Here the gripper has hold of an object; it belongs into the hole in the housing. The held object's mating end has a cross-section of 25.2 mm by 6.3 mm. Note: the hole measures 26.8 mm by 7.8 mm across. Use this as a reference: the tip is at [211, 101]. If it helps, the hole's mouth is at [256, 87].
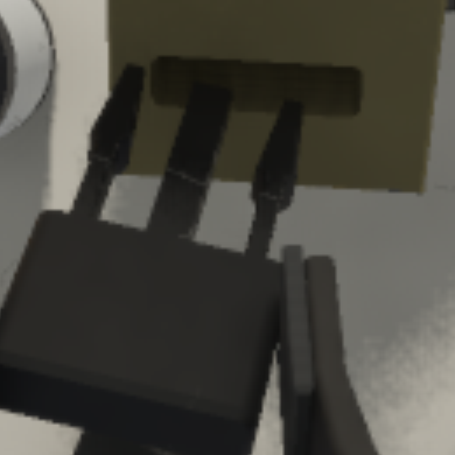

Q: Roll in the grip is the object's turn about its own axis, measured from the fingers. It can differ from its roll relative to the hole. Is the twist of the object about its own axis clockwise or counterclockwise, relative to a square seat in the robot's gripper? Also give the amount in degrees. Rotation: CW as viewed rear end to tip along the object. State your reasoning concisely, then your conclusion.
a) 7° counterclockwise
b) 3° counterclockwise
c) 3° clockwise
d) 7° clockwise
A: Across its tip, its midline runs from [123, 82] to [300, 122]
Square in the fingers, that would run from [123, 90] to [301, 113]
So it's rolled about 7° clockwise
=> d
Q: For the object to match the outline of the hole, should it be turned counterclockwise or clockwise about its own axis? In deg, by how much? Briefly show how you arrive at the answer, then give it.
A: Across its tip, its midline runs from [123, 82] to [300, 122]
Matched to the hole, that would run from [123, 91] to [301, 112]
So it's rolled about 7° clockwise
=> Counterclockwise, 7°
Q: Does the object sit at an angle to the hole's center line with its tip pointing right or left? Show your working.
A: Tip at [211, 101]
50 mm back along its center line: [118, 400]
If it were straight, that would be at [167, 382]
The difference has a component of 46.5 px left
At about 9.76 px/mm, that's 46.5 / 9.76 = 4.8 mm
Its rear end leans asin(4.8 / 50) = 6° that way, so its tip points right
=> Right
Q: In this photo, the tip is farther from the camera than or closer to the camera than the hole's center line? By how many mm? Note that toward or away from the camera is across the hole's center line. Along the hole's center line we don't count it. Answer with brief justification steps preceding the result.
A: Tip at [211, 101], hole at [256, 87]
Gap along the axis ≈ 3.6 mm
Pushed straight in, it lands at [214, 85]
Its miss has a component of 4.4 px farther from the camera
Scale that way ≈ 6.52 px/mm
Offset = 4.4 / 6.52 = 0.7 mm
=> Farther, 0.7 mm
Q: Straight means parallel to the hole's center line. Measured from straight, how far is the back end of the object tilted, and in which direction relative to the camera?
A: 4°, away from the camera
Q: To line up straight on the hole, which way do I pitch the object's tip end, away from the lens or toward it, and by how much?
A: Away from the lens, 4°
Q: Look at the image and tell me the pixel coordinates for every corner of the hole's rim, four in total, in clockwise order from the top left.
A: [150, 55], [364, 67], [359, 118], [151, 106]
